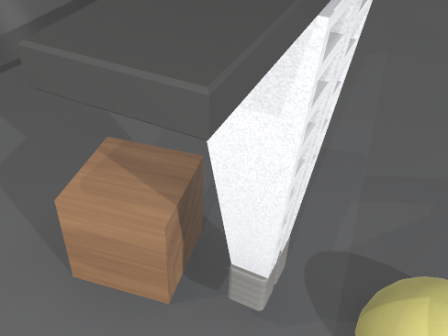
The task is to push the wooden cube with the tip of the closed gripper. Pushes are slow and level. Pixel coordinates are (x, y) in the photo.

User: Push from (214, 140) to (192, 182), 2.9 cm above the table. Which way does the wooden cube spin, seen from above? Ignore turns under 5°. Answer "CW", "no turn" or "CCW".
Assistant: CW
